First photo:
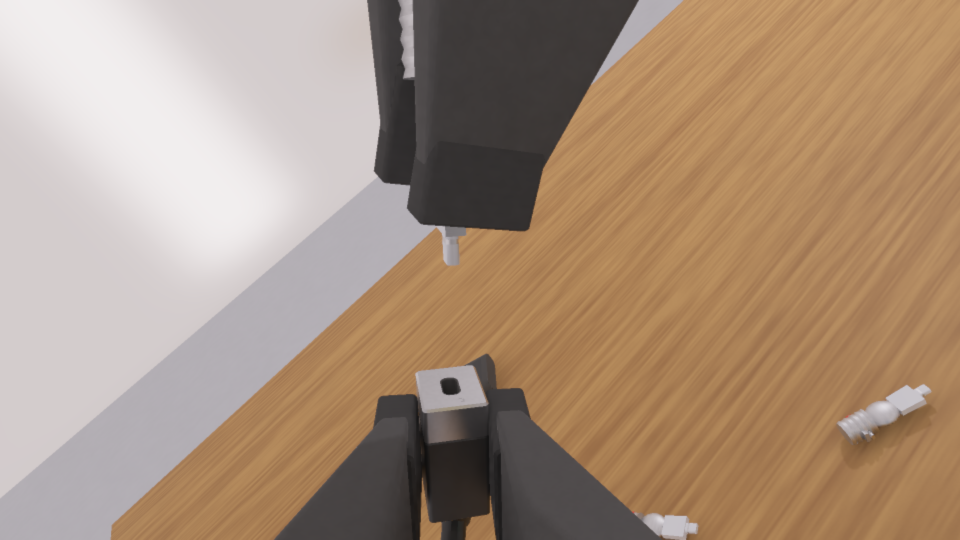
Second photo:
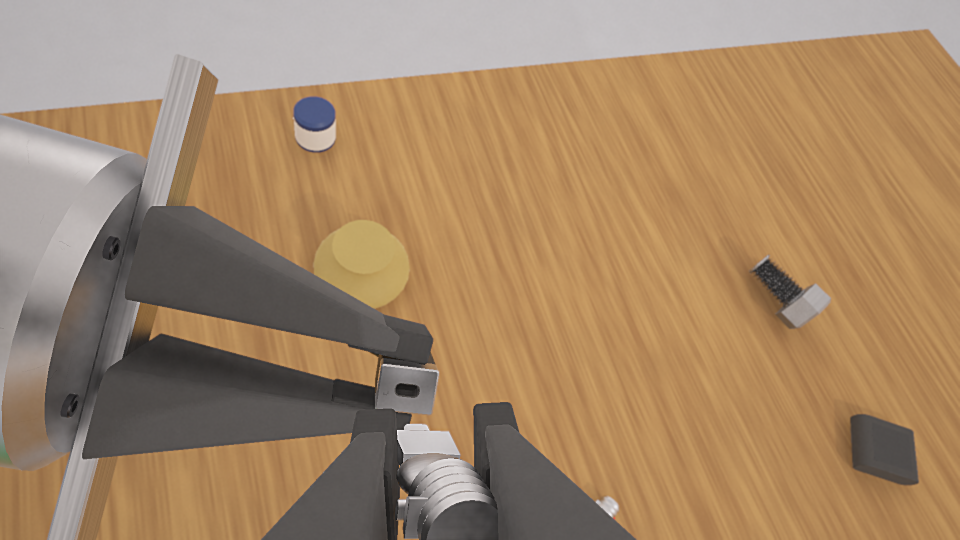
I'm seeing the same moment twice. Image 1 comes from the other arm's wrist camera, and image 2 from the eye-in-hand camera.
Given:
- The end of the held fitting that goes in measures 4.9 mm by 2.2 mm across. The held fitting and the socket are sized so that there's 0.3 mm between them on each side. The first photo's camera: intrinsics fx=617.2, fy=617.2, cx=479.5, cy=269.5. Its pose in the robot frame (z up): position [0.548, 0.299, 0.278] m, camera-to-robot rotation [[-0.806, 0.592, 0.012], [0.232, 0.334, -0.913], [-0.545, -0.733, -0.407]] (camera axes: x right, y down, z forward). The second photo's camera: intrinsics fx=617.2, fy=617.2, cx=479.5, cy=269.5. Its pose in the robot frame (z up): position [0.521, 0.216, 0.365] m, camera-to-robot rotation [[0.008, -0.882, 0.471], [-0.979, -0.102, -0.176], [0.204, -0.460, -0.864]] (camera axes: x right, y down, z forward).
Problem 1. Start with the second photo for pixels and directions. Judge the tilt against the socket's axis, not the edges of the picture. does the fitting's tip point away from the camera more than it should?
no

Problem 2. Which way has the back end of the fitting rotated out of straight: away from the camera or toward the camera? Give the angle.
Away from the camera, 2.0°

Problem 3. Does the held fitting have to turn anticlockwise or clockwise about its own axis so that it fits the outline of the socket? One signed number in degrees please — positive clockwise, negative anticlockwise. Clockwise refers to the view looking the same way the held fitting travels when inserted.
+2.0

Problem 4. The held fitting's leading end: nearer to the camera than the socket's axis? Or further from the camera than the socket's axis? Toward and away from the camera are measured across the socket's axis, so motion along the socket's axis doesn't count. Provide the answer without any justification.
further

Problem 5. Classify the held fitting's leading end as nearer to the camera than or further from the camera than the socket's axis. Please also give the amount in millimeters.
1.3 mm further

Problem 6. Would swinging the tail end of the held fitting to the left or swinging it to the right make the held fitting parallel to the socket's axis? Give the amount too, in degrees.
5.6 degrees left

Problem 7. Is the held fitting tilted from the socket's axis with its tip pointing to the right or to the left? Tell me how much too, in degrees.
5.6 degrees left

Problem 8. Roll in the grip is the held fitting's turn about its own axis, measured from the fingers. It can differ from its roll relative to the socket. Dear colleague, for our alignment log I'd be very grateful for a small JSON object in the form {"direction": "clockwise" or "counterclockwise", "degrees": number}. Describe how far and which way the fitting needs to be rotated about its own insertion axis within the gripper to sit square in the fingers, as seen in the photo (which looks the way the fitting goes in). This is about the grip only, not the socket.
{"direction": "counterclockwise", "degrees": 9.3}
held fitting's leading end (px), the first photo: [451, 262]
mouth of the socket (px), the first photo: [450, 386]
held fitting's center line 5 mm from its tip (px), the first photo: [450, 233]
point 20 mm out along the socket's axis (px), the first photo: [445, 282]
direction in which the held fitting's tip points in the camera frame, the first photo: [0.04, 0.97, 0.25]
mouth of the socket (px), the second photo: [407, 390]
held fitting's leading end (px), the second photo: [415, 428]
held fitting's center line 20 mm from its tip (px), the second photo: [434, 470]
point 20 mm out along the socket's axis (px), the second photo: [412, 417]
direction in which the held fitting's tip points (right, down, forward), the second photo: [-0.27, -0.11, 0.96]
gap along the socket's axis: 23.2 mm
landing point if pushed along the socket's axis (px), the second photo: [409, 395]
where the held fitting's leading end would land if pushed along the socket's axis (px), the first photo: [456, 383]
